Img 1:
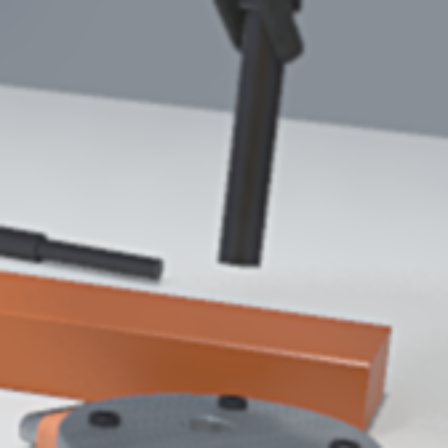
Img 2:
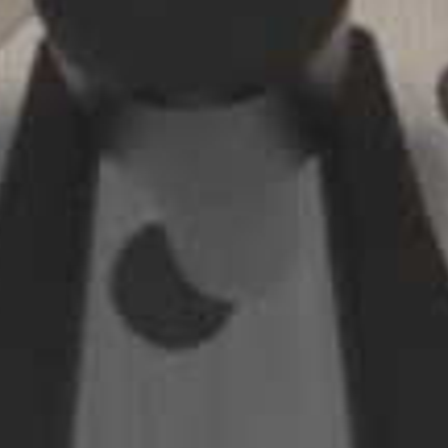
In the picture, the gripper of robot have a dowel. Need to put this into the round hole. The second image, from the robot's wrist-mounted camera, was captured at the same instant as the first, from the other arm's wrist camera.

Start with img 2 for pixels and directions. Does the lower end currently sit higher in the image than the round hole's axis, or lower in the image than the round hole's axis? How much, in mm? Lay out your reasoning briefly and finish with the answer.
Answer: Lower end at [236, 234], round hole at [175, 279]
Gap along the axis ≈ 30.8 mm
Pushed straight in, it lands at [232, 279]
Its miss has a component of 0.4 px toward the bottom of the picture
Scale that way ≈ 14.01 px/mm
Offset = 0.4 / 14.01 = 0.0 mm
So: 0.0 mm
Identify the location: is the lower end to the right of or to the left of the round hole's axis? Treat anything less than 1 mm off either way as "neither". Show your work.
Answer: Lower end at [236, 234], round hole at [175, 279]
Gap along the axis ≈ 30.8 mm
Pushed straight in, it lands at [232, 279]
Its miss has a component of 57.0 px right
Scale that way ≈ 13.47 px/mm
Offset = 57.0 / 13.47 = 4.2 mm
So: right
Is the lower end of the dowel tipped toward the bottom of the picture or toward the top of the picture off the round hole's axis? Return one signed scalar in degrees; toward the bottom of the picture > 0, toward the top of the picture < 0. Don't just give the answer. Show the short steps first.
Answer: Lower end at [236, 234]
50 mm back along its center line: [205, 43]
If it were straight, that would be at [249, 94]
The difference has a component of 51.5 px toward the top of the picture
At about 25.4 px/mm, that's 51.5 / 25.4 = 2.0 mm
Its tail end leans asin(2.0 / 50) = 2° that way, so its lower end points toward the bottom of the picture
So: 2
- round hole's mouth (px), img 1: [206, 424]
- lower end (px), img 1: [238, 264]
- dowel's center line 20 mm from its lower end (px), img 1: [252, 152]
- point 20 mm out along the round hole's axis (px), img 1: [218, 317]
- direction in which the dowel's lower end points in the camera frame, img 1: [-0.13, 0.99, 0.11]
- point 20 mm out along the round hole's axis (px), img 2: [170, 251]
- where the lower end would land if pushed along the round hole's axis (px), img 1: [220, 431]
